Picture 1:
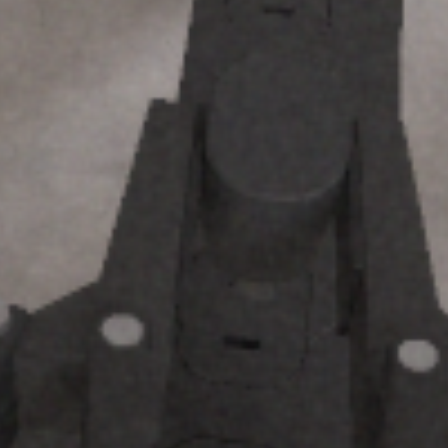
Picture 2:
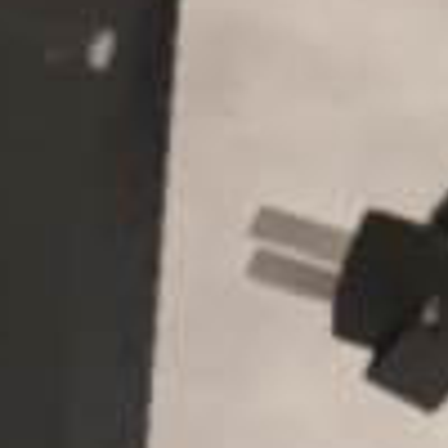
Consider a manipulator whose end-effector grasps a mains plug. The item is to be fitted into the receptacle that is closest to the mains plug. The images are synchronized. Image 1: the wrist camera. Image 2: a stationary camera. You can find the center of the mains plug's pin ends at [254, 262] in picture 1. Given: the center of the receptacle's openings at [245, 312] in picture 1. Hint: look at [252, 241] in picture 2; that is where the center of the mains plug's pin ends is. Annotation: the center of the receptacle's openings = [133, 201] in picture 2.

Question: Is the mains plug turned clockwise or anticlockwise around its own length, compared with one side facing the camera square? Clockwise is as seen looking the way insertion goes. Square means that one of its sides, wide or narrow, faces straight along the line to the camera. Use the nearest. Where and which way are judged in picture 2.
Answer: clockwise
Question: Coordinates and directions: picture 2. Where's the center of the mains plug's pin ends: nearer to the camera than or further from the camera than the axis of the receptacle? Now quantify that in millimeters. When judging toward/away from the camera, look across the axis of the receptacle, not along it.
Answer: 0.0 mm
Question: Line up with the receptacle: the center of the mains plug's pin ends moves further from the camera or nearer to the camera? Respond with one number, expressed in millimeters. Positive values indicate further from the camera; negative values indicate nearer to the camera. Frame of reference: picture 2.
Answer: 0.0
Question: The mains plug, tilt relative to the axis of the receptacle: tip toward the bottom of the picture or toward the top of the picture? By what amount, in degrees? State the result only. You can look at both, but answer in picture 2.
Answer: down, 0.5°
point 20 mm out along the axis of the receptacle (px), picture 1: [253, 268]
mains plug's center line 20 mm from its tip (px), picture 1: [264, 210]
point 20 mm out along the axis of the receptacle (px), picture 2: [240, 236]
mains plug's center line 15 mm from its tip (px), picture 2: [333, 267]
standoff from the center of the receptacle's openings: 22.4 mm
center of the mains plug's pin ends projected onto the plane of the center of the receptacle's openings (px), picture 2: [133, 202]
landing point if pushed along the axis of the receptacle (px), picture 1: [246, 312]
